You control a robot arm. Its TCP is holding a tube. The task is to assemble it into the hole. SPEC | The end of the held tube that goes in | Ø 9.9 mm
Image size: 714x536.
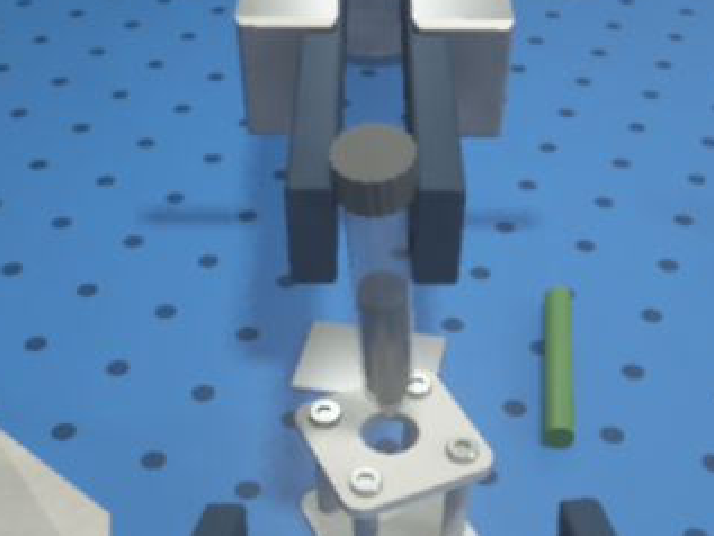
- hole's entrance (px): (389, 432)
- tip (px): (390, 411)
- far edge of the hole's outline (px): (390, 411)
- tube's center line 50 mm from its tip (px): (377, 218)
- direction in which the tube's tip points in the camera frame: [0.05, 0.49, 0.87]
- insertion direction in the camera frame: [-0.02, 0.64, 0.77]
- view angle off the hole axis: 44°
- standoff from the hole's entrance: 4.6 mm
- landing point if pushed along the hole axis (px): (389, 428)
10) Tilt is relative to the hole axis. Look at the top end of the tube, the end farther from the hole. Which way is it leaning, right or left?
Left
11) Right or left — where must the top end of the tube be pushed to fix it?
It must be pushed to the right.
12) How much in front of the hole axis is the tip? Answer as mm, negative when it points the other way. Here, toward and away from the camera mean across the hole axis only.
-1.2
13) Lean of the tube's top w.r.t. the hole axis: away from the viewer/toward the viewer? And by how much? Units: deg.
toward, 10°
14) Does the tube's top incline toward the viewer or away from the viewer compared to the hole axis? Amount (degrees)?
toward, 10°
